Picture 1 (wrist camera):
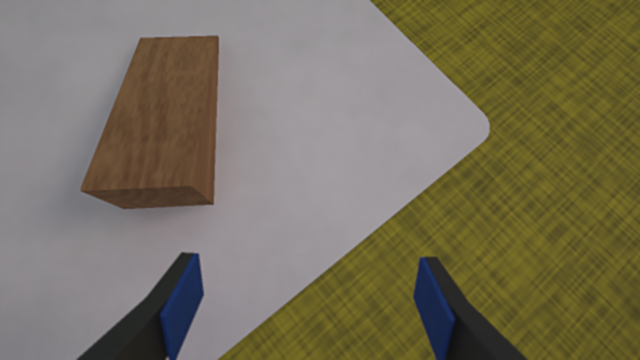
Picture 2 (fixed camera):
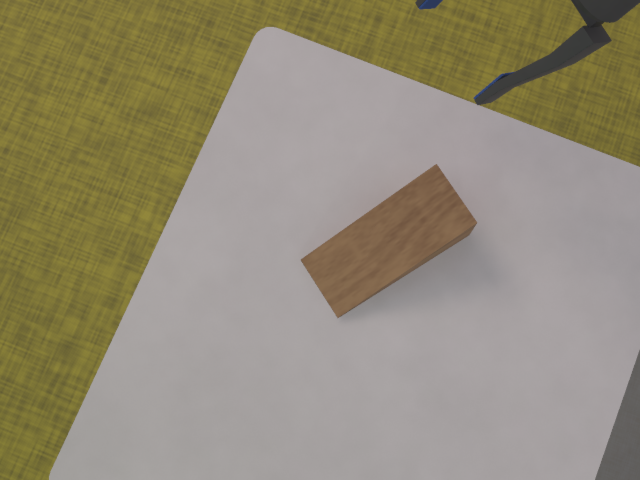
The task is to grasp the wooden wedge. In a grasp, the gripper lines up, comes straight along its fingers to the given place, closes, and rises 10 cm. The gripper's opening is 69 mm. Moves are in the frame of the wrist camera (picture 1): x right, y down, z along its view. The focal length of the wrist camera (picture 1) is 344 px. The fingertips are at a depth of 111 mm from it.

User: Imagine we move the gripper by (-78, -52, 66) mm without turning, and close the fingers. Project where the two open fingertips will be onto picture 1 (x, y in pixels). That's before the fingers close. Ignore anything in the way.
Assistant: (94, 137) and (229, 141)

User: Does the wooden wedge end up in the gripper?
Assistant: Yes.

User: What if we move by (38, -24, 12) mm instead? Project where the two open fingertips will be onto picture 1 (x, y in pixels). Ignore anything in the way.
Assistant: (321, 196) and (512, 200)
